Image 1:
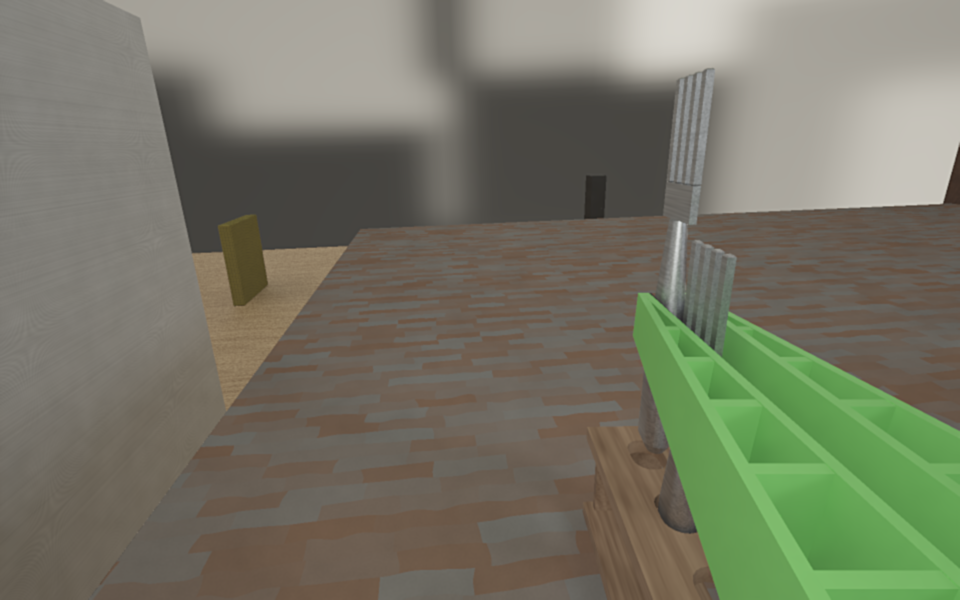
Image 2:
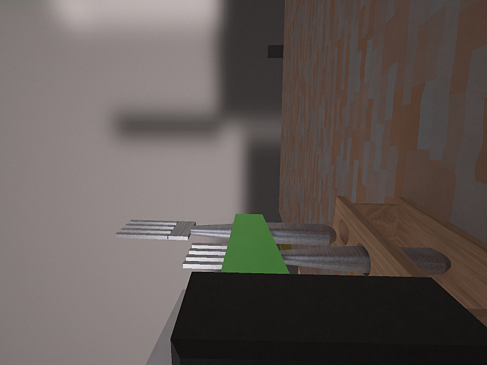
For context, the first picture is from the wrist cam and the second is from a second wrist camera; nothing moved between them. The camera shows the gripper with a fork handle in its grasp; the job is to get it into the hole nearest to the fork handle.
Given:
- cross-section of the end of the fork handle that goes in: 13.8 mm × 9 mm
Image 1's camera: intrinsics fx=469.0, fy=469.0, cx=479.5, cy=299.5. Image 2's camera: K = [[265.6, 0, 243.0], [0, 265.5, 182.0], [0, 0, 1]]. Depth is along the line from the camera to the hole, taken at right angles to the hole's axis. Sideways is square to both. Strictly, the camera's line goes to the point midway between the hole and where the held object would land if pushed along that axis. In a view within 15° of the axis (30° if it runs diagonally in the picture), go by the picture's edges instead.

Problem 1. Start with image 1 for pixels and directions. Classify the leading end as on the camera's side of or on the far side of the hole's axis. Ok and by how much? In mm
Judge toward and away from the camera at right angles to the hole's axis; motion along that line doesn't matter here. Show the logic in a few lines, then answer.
Image 1: leading end at (653, 446), hole at (646, 454)
Image 2: leading end at (333, 234), hole at (343, 231)
Let g be the gap along the axis, d the offset away from image 1's camera, and s the offset to the right in image 1
s ≈ 1.8 mm
In image 1 it looks 3.0 mm out along the axis: 0.82 g + 0.57 d = 3.0
In image 2 it looks 1.6 mm across the axis (down is positive): -0.74 d - 0.67 s = 1.6
Solving: g = 6.3 mm, d = -3.8 mm
So: 3.8 mm to the camera's side

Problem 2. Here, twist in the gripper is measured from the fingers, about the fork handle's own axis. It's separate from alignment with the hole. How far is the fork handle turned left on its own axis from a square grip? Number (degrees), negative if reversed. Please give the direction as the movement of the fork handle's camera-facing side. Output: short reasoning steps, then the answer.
Across its leading end, its midline runs from (645, 446) to (661, 446)
Square in the fingers, that would run from (645, 446) to (661, 446)
So it's rolled about 0°
So: 0

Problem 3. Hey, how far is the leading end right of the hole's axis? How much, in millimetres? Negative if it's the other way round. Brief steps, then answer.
Leading end at (653, 446), hole at (646, 454)
Gap along the axis ≈ 6.2 mm
Pushed straight in, it lands at (651, 462)
Its miss has a component of 5.7 px right
Scale that way ≈ 3.15 px/mm
Offset = 5.7 / 3.15 = 1.8 mm
So: 1.8

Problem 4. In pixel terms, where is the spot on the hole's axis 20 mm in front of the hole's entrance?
(652, 403)

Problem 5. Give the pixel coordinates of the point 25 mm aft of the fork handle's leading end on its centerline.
(660, 378)

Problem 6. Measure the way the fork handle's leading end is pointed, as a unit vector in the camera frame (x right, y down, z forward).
[0.02, 0.95, 0.30]

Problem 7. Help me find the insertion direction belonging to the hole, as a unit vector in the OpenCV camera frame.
[0.02, 0.95, 0.31]

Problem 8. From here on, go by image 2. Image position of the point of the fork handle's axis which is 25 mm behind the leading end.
(286, 233)

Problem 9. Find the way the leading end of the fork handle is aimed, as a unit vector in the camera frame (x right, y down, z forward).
[1.00, 0.02, -0.04]

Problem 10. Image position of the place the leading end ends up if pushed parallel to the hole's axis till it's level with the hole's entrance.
(345, 235)
